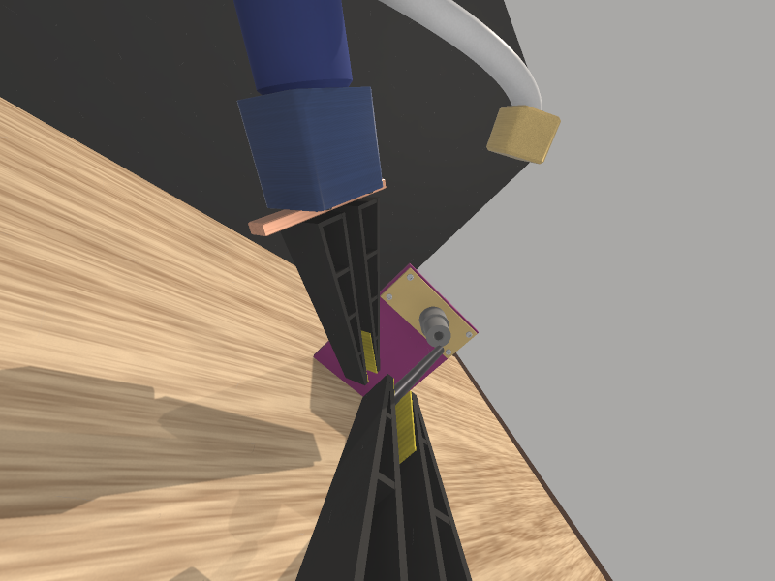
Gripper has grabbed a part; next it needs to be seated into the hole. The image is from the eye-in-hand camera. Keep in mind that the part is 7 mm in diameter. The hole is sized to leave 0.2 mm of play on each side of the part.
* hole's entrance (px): [438, 336]
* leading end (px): [439, 349]
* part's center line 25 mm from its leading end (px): [431, 357]
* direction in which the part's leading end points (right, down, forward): [0.34, -0.06, 0.94]
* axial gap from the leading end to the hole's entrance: 16.3 mm
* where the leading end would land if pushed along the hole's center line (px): [436, 339]
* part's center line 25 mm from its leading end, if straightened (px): [445, 367]
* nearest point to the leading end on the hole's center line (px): [442, 346]

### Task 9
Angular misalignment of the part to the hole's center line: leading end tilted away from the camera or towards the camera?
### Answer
away

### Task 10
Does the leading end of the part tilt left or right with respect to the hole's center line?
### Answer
right

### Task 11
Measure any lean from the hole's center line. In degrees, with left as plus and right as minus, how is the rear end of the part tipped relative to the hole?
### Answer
+15°

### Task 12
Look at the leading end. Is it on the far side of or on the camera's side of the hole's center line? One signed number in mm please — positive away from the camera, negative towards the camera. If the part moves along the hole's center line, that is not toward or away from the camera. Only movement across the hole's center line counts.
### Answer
2.4

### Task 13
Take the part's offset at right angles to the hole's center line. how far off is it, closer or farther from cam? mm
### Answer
farther, 2.4 mm

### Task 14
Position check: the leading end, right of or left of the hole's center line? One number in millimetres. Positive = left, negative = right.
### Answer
2.6

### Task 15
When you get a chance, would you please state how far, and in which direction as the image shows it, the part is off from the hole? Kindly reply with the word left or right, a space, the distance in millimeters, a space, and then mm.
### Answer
left 2.6 mm
